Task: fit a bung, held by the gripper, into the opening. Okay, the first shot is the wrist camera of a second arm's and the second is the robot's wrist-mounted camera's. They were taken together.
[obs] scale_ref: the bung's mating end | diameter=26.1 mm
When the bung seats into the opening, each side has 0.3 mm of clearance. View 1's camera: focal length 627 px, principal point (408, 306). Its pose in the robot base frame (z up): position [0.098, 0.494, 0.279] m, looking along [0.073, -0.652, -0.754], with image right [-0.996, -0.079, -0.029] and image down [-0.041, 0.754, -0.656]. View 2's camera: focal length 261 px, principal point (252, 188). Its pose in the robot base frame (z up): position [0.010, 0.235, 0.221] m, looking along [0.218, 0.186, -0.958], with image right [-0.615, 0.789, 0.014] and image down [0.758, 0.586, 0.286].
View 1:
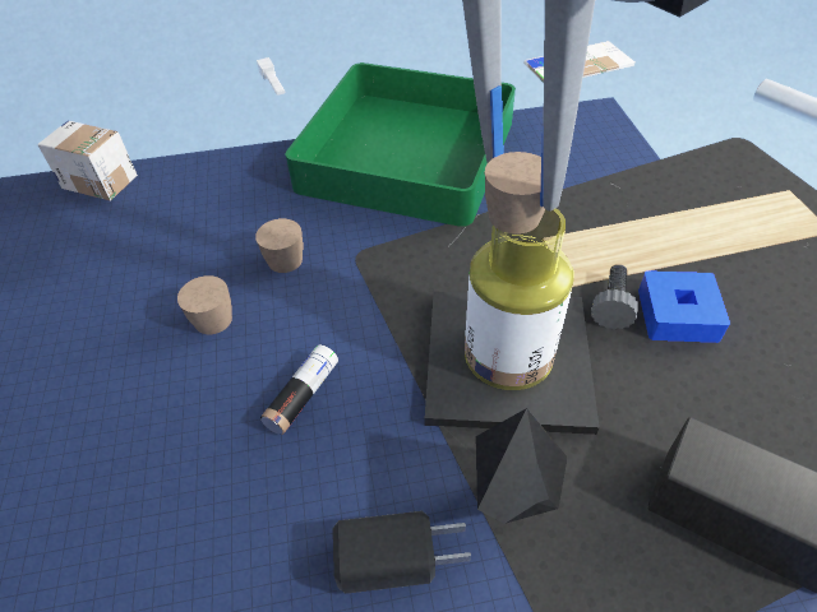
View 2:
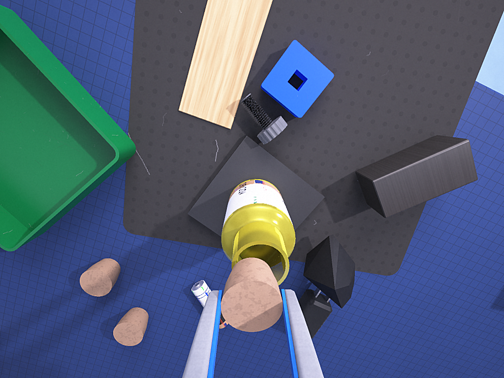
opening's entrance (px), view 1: (529, 221)
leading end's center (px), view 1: (514, 216)
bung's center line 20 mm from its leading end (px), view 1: (519, 178)
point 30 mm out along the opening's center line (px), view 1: (538, 163)
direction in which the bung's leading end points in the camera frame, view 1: [0.04, 0.66, 0.75]
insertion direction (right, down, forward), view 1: [0.03, 0.66, 0.75]
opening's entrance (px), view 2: (260, 266)
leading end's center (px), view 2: (251, 275)
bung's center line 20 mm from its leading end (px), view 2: (251, 302)
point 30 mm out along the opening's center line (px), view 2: (263, 307)
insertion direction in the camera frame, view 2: [-0.01, -0.29, 0.96]
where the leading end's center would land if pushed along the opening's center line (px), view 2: (251, 273)
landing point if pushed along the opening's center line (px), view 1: (514, 219)
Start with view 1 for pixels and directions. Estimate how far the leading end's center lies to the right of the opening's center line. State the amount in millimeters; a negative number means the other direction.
-6.4
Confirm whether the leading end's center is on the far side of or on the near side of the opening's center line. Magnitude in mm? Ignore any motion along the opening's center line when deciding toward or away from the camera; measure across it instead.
far side, 0.3 mm
